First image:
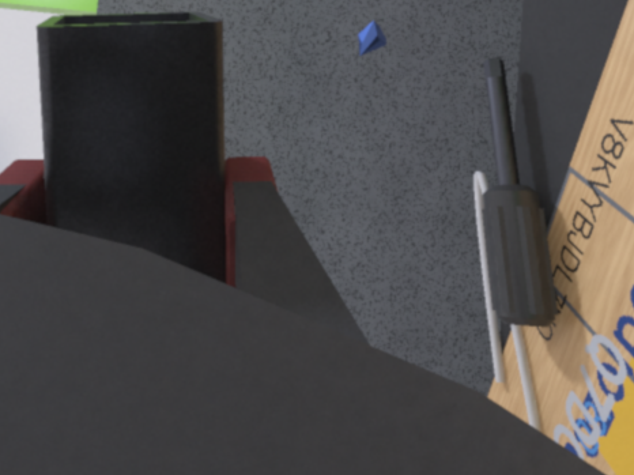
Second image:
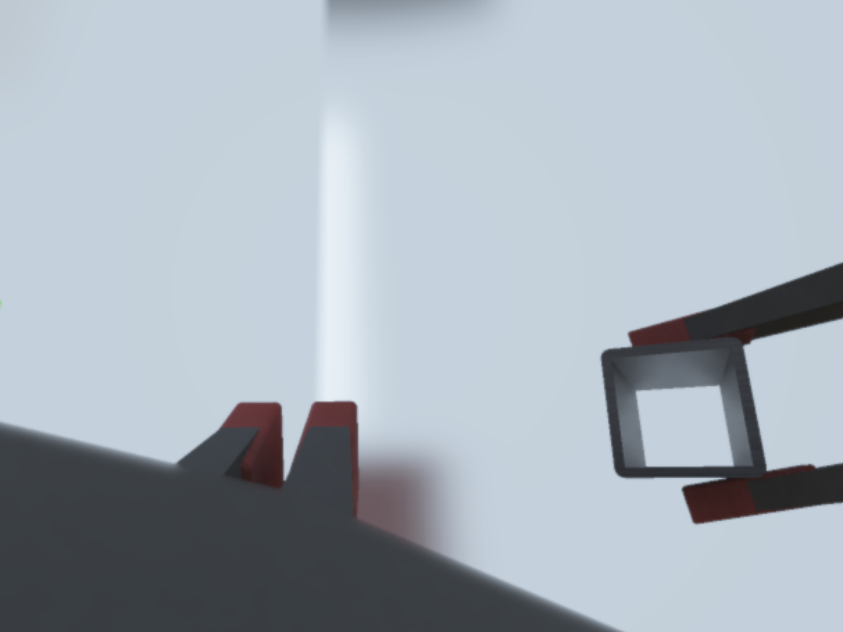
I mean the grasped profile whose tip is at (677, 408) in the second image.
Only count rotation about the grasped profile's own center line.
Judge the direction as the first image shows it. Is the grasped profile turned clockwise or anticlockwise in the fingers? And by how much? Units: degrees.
Anticlockwise, 10°

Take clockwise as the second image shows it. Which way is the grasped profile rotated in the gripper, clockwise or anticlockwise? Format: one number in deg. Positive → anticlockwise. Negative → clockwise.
-10

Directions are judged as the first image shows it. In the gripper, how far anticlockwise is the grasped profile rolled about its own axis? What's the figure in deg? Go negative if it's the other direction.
+10

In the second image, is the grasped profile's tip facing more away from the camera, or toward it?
Toward

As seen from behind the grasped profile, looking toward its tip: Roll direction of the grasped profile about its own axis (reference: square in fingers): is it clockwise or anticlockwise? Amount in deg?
Anticlockwise, 10°
